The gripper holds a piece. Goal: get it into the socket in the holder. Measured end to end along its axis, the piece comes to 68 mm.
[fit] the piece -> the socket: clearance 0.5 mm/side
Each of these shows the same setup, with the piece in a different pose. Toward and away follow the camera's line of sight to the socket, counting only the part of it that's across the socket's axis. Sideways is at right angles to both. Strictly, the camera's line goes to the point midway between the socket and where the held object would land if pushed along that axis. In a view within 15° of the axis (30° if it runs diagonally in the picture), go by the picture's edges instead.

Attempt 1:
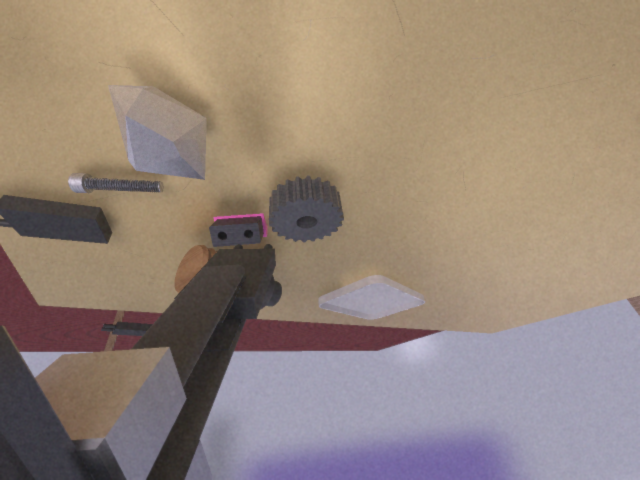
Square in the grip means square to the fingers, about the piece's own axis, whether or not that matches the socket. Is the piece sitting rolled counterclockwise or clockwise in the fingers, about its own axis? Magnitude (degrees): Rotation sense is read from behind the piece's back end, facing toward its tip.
3° clockwise

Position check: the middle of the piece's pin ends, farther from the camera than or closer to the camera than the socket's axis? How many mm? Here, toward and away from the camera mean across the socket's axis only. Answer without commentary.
10.5 mm closer

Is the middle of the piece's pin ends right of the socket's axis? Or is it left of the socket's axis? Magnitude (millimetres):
15.7 mm right

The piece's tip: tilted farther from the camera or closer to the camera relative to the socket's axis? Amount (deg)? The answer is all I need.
3° closer

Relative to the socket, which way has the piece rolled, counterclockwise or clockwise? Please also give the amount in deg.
2° clockwise

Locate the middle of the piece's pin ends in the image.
[254, 247]

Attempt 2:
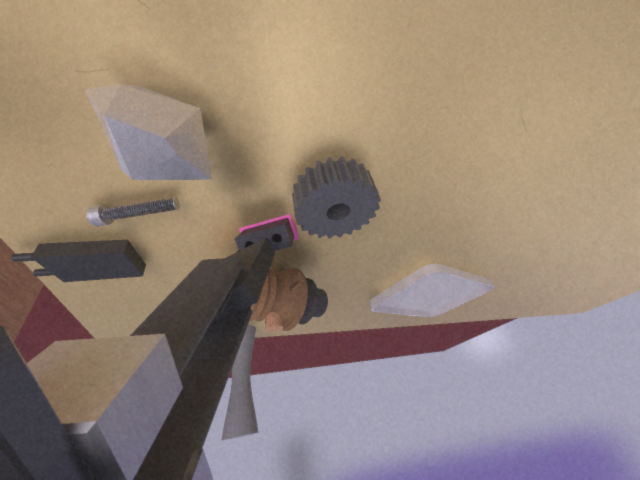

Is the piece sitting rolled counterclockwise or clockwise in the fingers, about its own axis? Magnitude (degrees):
23° counterclockwise

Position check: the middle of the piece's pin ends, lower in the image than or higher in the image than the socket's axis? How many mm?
1.7 mm lower

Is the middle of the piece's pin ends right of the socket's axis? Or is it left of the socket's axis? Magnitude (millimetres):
6.1 mm left

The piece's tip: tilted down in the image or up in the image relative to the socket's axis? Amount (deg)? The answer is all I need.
3° up

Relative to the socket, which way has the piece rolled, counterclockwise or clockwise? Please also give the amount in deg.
10° counterclockwise

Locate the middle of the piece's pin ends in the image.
[252, 247]

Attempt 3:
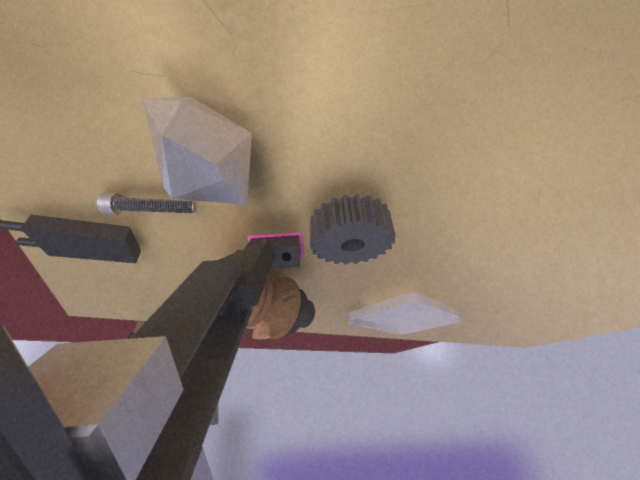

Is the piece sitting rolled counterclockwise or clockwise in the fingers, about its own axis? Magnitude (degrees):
20° counterclockwise

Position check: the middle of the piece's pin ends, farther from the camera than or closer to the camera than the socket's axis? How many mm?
1.9 mm closer

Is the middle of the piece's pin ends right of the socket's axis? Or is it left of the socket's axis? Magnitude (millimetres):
14.9 mm left

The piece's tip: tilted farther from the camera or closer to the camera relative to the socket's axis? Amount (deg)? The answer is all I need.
0°

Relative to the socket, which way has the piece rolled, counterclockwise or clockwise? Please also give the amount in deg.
20° counterclockwise

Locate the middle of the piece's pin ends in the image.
[252, 247]

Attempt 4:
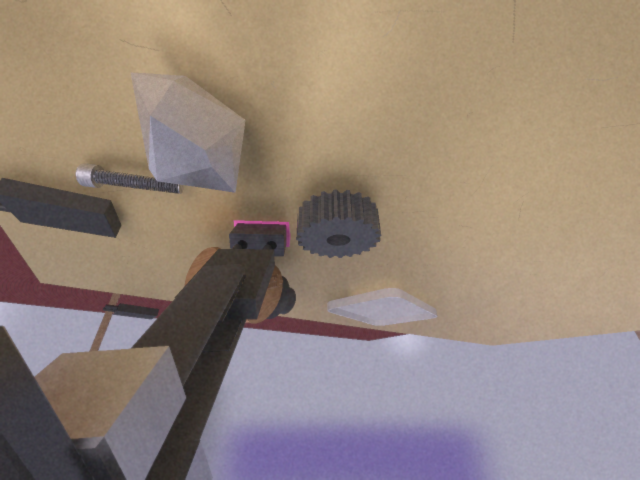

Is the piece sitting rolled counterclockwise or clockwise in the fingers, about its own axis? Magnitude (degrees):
5° clockwise

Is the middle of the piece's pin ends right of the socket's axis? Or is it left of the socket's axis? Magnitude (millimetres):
1.9 mm left

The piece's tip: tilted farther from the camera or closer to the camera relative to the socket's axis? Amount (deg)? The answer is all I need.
3° farther

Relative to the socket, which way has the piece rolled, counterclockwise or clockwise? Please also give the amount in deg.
1° counterclockwise

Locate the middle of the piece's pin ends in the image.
[252, 247]

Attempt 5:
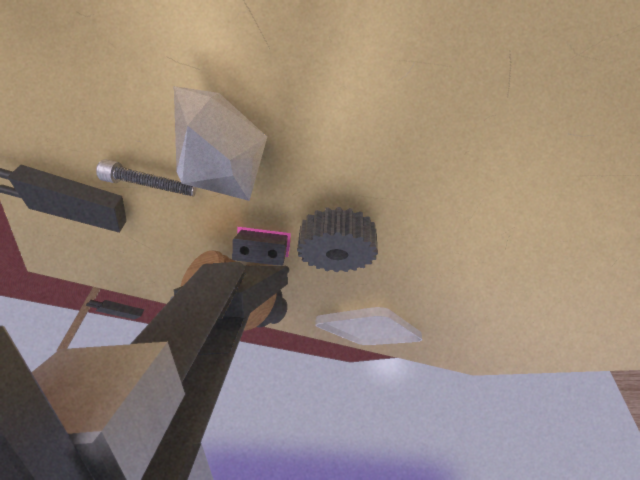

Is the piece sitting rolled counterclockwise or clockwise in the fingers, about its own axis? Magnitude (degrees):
2° counterclockwise

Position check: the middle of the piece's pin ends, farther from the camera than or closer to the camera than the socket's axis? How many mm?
2.2 mm farther

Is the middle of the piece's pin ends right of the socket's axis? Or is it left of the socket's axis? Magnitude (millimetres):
13.2 mm right

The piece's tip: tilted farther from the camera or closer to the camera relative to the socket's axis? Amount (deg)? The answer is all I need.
8° farther

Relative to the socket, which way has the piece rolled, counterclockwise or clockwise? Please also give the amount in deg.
12° counterclockwise

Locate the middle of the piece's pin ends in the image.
[272, 269]

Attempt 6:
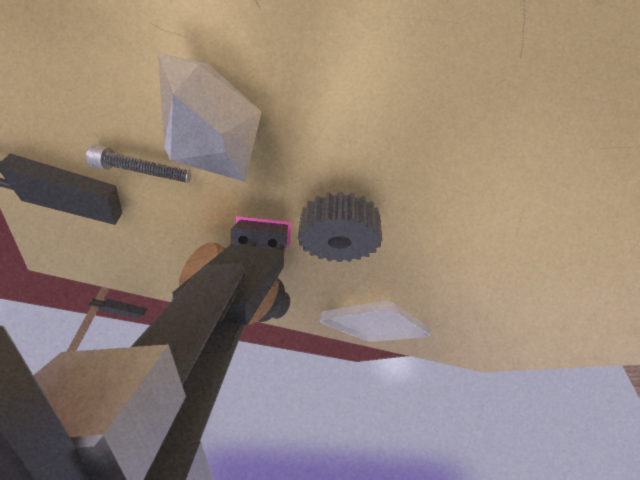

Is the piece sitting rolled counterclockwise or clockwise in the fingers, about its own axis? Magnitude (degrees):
7° clockwise

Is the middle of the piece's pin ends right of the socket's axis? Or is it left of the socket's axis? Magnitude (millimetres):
6.3 mm right

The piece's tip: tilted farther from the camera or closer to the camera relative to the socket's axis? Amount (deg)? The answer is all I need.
7° closer

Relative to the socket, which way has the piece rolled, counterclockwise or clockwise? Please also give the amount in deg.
3° counterclockwise

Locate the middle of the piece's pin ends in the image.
[266, 245]
